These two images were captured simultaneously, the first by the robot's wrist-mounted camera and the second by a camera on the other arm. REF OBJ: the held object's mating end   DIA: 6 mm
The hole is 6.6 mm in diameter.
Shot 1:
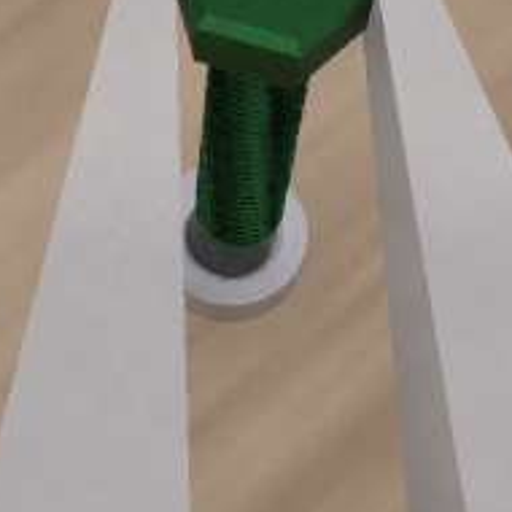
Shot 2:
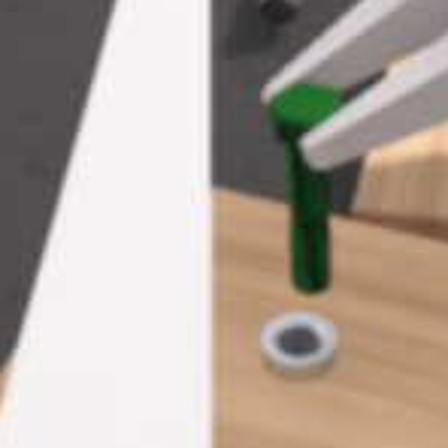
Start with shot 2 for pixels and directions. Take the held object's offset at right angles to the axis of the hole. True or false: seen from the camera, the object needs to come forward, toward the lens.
True
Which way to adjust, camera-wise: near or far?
Near.
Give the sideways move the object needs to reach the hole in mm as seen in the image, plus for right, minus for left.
-2.1 mm
